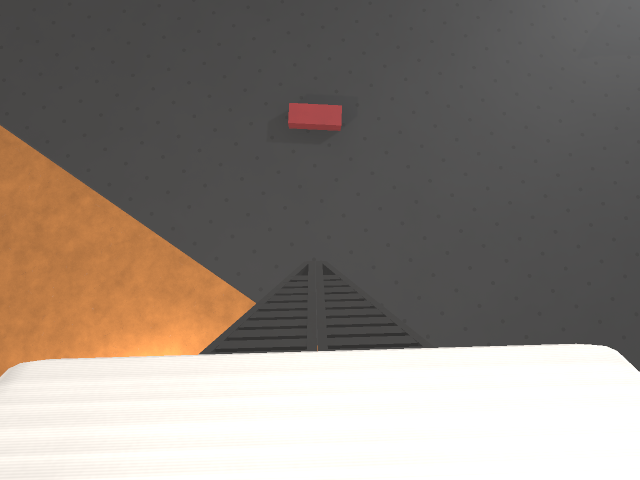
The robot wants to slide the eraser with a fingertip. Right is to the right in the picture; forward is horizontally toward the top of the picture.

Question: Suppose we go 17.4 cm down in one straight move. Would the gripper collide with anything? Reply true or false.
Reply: true
